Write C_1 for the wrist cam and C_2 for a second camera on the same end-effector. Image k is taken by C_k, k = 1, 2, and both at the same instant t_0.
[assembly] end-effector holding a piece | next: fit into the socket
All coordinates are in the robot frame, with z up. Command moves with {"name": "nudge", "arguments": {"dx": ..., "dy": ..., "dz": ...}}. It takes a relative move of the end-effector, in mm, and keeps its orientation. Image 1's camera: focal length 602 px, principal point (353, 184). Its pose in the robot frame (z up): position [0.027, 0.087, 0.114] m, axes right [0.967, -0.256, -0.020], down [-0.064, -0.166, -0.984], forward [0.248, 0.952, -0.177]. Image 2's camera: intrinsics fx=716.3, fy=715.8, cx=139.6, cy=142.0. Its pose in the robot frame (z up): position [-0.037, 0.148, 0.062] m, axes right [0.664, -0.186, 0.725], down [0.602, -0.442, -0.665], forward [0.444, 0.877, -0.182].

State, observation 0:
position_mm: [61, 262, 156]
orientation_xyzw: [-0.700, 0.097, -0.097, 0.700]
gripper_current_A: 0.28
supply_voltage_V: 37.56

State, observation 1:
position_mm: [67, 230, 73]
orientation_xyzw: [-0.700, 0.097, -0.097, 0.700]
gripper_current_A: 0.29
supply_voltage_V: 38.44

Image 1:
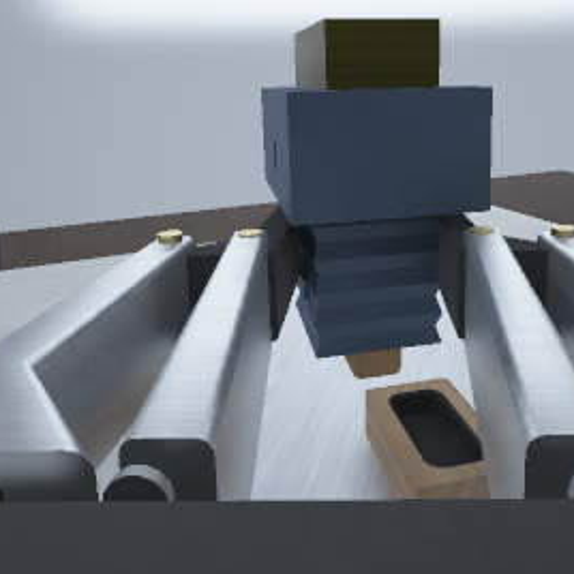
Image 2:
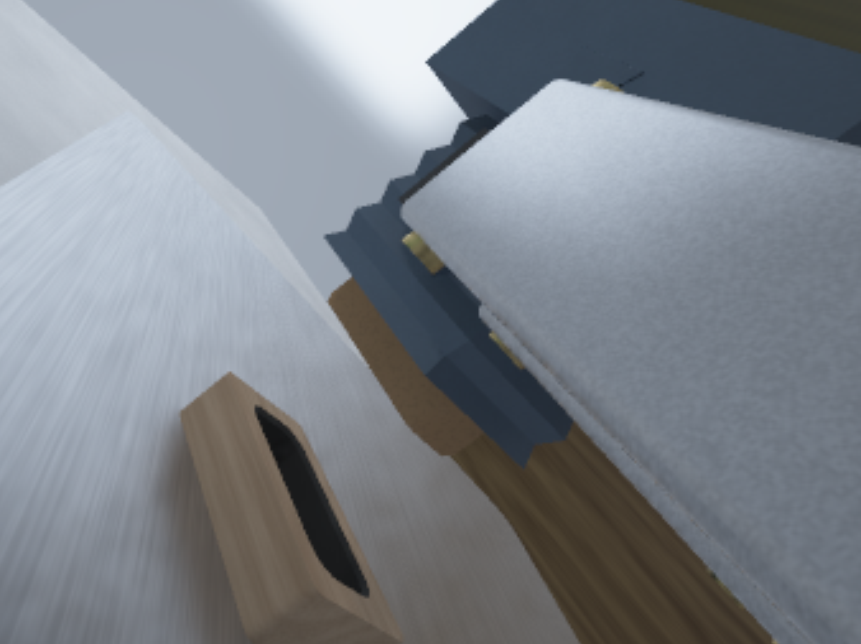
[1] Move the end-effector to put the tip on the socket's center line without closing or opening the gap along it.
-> {"name": "nudge", "arguments": {"dx": 23, "dy": 6, "dz": 0}}

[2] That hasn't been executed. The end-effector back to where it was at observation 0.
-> {"name": "nudge", "arguments": {"dx": -6, "dy": 32, "dz": 83}}
